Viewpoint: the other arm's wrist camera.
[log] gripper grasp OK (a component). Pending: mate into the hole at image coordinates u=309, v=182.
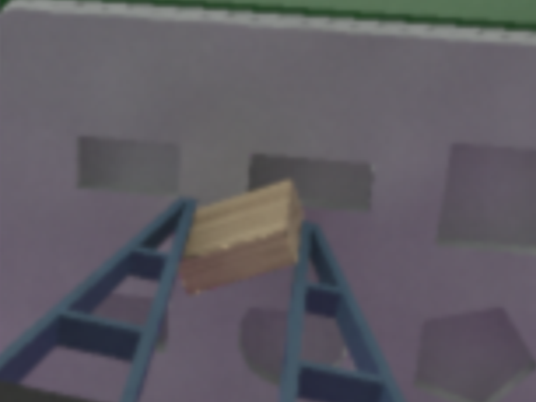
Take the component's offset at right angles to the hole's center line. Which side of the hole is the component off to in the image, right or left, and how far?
Left, 10.9 mm
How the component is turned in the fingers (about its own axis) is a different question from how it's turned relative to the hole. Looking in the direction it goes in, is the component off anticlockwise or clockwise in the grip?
anticlockwise
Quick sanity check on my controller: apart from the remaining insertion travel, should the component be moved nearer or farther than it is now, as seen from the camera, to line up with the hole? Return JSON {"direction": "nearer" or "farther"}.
{"direction": "nearer"}
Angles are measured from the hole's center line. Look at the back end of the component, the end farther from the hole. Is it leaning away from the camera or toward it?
Toward it
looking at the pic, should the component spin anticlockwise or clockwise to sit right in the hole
clockwise
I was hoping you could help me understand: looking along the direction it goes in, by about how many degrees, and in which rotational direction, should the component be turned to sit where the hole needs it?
24.1° clockwise
